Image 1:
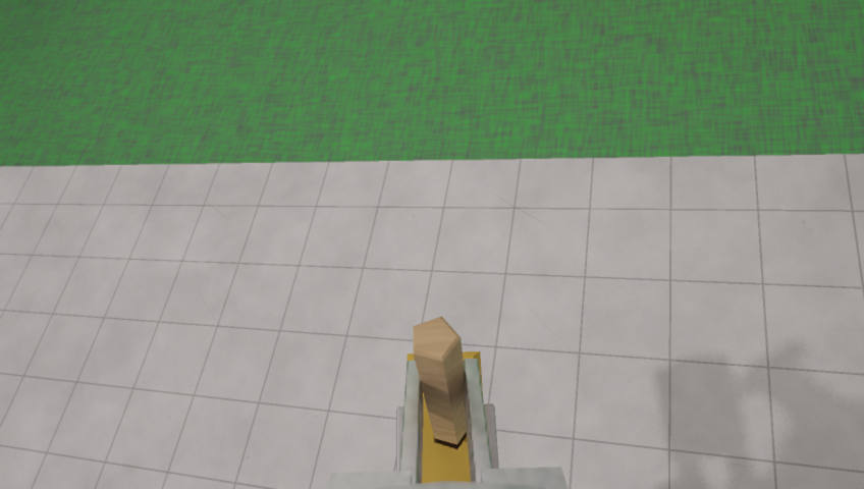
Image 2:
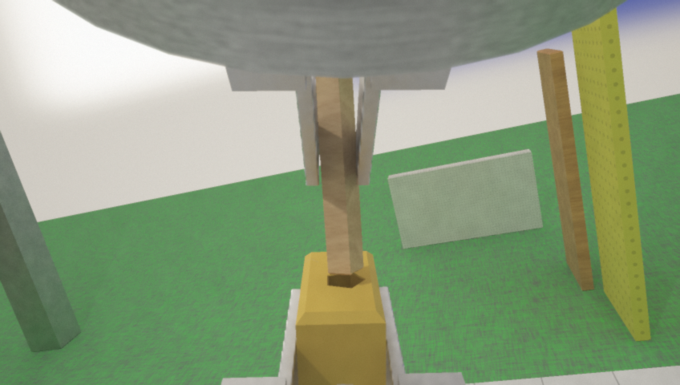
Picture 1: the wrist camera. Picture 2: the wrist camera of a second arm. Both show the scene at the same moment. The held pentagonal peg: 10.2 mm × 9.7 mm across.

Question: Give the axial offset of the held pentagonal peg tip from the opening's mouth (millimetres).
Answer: 3
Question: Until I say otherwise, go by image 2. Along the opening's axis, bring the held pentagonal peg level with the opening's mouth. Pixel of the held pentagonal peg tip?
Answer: x=344, y=279
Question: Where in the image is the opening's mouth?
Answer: x=344, y=279
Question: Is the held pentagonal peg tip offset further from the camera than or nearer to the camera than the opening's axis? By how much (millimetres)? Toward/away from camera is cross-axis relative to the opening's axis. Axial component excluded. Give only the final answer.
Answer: 0 mm
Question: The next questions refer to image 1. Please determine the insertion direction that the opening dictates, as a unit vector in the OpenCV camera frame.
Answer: [0.05, 0.49, 0.87]
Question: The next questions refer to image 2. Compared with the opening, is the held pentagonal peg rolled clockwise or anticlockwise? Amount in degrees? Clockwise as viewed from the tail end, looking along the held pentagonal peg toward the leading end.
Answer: 0°
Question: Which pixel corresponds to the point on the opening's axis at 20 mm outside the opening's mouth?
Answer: x=342, y=210
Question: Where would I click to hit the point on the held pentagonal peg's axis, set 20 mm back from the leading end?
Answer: x=339, y=198
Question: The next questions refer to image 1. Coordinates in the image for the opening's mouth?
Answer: x=450, y=429
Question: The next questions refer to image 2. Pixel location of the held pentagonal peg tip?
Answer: x=344, y=270
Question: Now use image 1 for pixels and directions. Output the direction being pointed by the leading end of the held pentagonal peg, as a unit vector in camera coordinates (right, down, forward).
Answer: [0.09, 0.56, 0.82]
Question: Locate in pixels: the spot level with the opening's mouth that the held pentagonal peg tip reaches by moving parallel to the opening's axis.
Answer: x=450, y=429
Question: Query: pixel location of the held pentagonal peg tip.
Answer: x=450, y=426
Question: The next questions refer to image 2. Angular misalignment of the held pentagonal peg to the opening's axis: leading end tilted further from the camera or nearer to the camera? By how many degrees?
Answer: 5° nearer
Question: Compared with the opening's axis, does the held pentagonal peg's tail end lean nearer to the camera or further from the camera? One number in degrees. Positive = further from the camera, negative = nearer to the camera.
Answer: 5
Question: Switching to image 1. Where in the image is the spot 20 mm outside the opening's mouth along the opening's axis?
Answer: x=449, y=409
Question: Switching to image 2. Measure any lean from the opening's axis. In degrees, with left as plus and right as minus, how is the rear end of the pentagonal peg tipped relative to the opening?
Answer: +2°
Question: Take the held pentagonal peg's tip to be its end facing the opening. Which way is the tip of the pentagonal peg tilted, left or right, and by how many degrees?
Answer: Right, 2 degrees
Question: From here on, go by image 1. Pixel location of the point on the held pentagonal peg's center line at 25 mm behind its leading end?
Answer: x=444, y=391
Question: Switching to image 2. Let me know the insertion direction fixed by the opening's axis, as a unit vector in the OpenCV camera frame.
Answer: [0.03, 0.97, 0.26]
